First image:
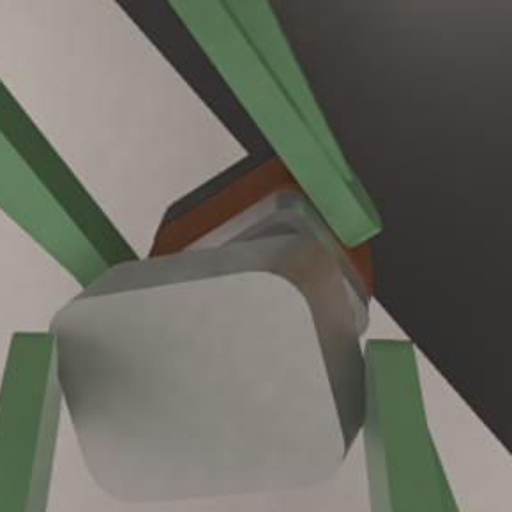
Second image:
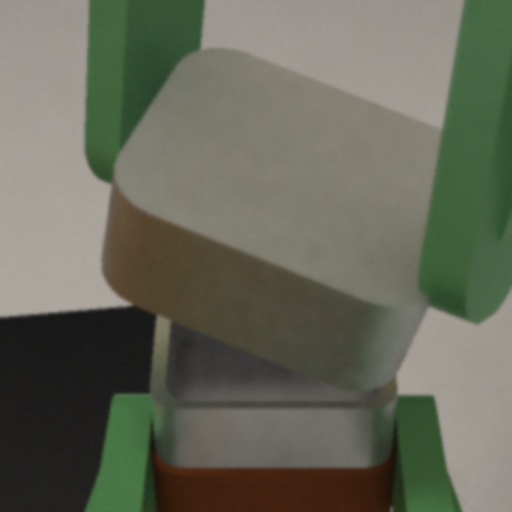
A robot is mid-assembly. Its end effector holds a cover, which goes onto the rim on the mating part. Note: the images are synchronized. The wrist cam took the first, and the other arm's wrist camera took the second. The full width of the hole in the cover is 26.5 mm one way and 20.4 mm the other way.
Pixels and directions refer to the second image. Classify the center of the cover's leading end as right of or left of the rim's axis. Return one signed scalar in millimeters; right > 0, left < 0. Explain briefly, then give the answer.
Leading end at (274, 259), rim at (273, 342)
Gap along the axis ≈ 13.1 mm
Pushed straight on, it lands at (274, 354)
Its miss has a component of 1.0 px right
Scale that way ≈ 9.53 px/mm
Offset = 1.0 / 9.53 = 0.1 mm
Final answer: 0.1
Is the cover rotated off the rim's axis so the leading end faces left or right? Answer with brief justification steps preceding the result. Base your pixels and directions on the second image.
Leading end at (274, 259)
10 mm back along its center line: (296, 189)
If it were straight, that would be at (275, 177)
The difference has a component of 21.3 px right
At about 10.89 px/mm, that's 21.3 / 10.89 = 2.0 mm
Its tail end leans asin(2.0 / 10) = 12° that way, so its leading end points left
Final answer: Left
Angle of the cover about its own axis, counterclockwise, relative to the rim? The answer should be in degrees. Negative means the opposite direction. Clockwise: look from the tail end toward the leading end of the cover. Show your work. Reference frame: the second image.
Across its leading end, its midline runs from (133, 202) to (418, 317)
Matched to the rim, that would run from (121, 237) to (423, 280)
So it's rolled about 19° clockwise
Final answer: -19
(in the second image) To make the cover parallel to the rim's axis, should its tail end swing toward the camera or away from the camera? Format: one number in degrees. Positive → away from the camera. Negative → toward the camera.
8
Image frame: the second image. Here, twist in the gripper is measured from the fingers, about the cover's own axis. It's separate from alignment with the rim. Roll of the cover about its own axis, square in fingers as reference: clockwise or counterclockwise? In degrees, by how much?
Counterclockwise, 17°
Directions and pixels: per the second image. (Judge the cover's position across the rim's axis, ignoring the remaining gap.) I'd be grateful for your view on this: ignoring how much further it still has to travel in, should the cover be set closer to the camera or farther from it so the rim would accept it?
farther
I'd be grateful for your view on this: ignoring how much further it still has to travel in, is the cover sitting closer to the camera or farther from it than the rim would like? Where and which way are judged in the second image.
closer
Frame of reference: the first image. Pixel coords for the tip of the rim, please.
(249, 316)
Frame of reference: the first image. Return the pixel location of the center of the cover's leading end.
(231, 347)
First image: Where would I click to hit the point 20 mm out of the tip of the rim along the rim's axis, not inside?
(236, 385)
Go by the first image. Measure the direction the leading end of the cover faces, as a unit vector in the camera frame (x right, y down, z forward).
[0.32, -0.32, 0.89]
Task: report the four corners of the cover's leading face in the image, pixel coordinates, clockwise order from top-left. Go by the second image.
(179, 128), (448, 235), (384, 409), (82, 286)
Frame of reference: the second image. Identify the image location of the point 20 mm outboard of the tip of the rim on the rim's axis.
(273, 191)
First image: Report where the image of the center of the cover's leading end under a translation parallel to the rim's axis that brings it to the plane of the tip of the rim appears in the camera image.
(239, 304)
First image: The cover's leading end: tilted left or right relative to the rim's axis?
Right
